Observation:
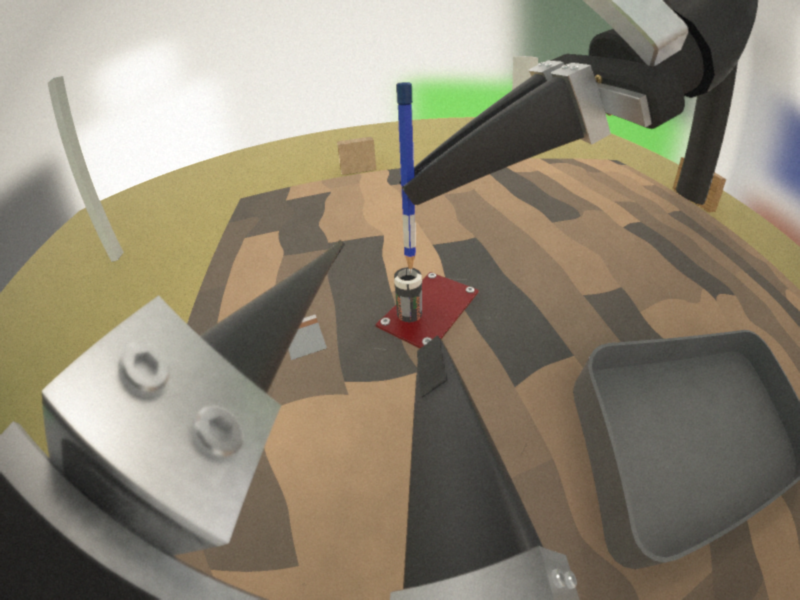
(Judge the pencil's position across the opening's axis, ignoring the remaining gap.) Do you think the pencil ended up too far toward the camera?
Yes

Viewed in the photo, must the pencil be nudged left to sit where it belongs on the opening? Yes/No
Yes

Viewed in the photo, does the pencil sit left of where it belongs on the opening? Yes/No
No
